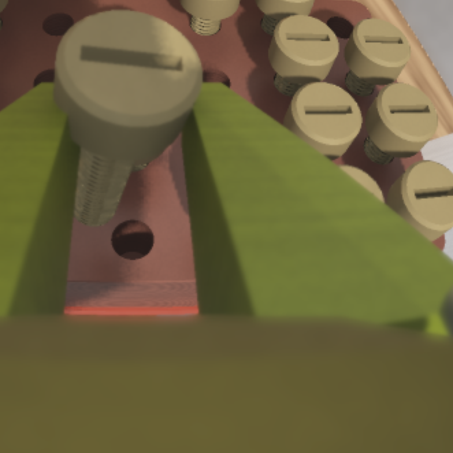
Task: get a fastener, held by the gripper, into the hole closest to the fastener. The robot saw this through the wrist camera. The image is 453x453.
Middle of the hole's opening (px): [132, 239]
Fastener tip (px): [92, 205]
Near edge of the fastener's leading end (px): [94, 226]
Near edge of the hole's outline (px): [134, 259]
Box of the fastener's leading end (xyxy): [69, 184, 115, 226]
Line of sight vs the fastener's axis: 23.4 degrees
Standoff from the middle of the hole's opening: 23 mm
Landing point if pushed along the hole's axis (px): [99, 241]
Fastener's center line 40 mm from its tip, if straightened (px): [73, 89]
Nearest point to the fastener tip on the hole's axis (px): [132, 202]

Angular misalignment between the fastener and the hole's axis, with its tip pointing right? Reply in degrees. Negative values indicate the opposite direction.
-9.7

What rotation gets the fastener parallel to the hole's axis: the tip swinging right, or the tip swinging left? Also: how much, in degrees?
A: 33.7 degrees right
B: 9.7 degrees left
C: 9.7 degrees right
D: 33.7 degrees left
C

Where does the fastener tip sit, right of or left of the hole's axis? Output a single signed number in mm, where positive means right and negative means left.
-8

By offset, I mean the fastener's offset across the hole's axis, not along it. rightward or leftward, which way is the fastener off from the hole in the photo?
leftward

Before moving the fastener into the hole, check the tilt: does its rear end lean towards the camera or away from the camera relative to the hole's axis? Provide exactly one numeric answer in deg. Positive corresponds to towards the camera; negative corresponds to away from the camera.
1.0

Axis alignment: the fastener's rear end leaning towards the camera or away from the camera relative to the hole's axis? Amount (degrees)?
Towards, 1.0 degrees
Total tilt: 9.7 degrees
